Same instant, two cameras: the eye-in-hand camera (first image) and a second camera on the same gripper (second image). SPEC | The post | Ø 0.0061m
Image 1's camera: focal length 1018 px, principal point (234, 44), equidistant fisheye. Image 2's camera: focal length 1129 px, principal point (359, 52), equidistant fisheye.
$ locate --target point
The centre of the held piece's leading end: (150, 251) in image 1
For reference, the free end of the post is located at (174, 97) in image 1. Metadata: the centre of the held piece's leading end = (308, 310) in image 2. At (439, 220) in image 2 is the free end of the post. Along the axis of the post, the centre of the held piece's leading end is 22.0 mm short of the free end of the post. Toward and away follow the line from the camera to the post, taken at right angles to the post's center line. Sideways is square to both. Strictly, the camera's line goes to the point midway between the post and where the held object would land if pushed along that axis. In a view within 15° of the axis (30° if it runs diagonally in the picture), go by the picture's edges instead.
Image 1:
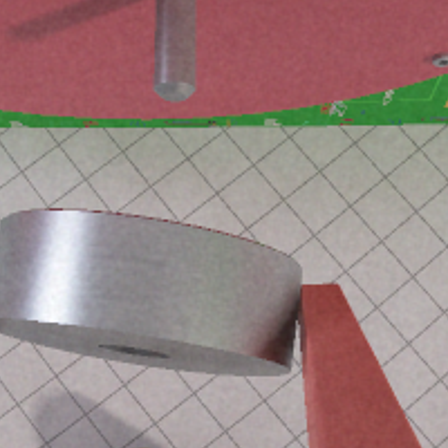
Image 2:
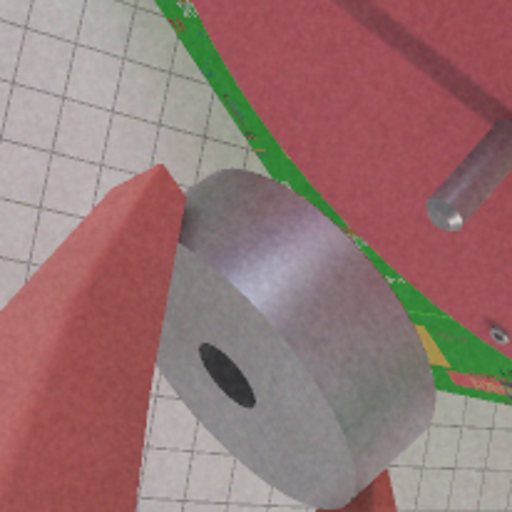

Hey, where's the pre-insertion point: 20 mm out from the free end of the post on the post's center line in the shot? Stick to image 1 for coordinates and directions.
(172, 231)
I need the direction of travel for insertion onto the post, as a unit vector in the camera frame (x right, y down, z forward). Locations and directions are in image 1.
[-0.01, -0.91, 0.41]
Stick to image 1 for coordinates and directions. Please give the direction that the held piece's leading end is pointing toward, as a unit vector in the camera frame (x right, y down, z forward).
[0.13, -0.91, 0.40]
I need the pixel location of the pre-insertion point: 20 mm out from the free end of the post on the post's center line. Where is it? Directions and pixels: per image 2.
(349, 321)
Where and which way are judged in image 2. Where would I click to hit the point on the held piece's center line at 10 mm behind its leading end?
(252, 355)
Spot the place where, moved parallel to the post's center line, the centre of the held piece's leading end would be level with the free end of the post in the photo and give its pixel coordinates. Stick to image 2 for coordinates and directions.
(409, 200)
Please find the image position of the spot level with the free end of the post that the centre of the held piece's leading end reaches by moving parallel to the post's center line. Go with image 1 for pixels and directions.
(153, 106)
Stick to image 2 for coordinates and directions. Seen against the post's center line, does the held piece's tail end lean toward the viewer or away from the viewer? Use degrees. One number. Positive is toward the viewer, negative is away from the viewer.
4
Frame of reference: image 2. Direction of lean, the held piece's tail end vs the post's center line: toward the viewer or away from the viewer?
toward
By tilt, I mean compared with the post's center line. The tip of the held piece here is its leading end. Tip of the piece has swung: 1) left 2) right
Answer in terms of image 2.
2
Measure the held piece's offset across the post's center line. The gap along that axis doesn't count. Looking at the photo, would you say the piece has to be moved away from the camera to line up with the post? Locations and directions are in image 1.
No
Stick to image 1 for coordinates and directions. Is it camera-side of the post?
No.
